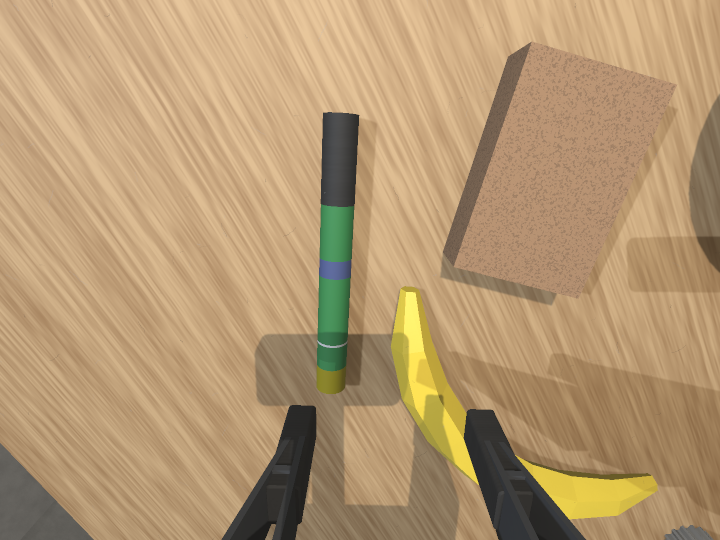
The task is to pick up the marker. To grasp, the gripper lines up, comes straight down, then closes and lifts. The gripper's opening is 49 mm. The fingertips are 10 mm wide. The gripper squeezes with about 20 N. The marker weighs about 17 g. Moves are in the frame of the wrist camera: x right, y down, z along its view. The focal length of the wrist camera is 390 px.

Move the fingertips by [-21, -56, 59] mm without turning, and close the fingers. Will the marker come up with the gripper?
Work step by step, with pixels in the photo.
Open fingertips: [286, 256] and [388, 258]
Their height above the table: 13 mm
Way in: clear.
The fingers overlap it by 3 mm from their tips.
They meet a corner or a slope.
That's too steep for friction to hold.
Answer: No

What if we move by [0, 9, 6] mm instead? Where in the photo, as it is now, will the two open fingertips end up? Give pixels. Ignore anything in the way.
[317, 439] and [458, 443]

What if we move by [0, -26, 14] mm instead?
[320, 334] and [454, 337]

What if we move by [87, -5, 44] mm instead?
[522, 370] and [633, 372]

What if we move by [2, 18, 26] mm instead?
[328, 441] and [451, 444]

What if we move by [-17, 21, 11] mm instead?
[271, 467] and [408, 470]

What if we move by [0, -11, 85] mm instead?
[333, 341] and [423, 343]

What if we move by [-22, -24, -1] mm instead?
[247, 349] and [397, 352]

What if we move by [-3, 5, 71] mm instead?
[326, 376] and [421, 378]
